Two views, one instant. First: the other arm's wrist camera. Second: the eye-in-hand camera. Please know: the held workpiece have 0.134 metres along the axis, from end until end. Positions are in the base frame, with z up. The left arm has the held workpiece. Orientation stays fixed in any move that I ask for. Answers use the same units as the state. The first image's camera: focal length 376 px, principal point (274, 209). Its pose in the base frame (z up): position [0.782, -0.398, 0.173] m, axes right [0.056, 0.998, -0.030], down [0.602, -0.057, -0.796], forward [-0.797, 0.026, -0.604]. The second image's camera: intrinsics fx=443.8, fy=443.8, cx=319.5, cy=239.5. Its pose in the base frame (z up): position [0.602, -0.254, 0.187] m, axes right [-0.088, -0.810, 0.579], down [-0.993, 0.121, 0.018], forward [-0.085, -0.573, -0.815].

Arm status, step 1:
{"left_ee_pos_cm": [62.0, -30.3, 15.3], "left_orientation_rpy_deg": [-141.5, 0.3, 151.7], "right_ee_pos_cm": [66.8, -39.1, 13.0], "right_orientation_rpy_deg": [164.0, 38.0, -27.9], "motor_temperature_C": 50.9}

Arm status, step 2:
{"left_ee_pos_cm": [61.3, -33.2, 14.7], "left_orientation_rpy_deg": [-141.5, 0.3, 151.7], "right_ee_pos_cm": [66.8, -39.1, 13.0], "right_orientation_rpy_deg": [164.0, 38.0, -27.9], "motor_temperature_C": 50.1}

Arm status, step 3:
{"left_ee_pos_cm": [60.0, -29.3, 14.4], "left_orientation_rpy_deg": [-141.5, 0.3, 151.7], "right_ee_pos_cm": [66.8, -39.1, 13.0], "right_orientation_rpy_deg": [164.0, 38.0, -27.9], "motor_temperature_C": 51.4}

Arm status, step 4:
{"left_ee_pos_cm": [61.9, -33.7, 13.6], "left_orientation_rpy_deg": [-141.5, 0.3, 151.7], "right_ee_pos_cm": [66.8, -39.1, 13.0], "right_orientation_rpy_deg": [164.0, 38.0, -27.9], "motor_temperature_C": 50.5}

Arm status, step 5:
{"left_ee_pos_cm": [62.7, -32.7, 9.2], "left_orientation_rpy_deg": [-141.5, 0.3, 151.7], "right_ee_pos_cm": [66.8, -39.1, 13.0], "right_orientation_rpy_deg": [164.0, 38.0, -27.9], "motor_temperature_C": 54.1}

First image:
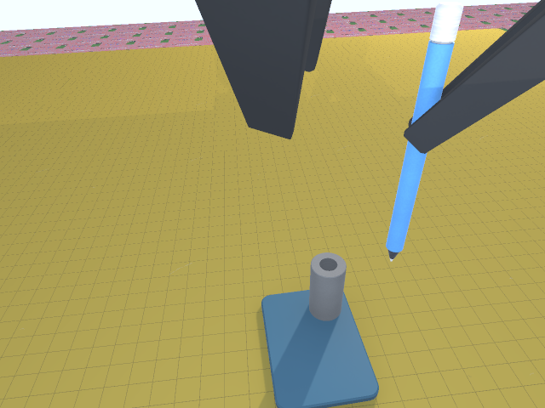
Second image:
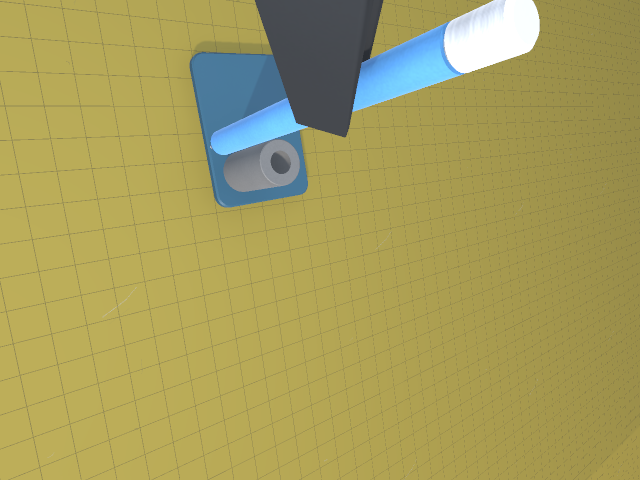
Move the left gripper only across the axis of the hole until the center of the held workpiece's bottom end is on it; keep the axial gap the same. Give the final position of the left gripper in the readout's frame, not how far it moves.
[62.1, -36.3, 9.2]
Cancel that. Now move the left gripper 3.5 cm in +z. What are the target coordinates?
[62.7, -32.7, 12.7]
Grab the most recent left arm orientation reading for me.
[-141.5, 0.3, 151.7]
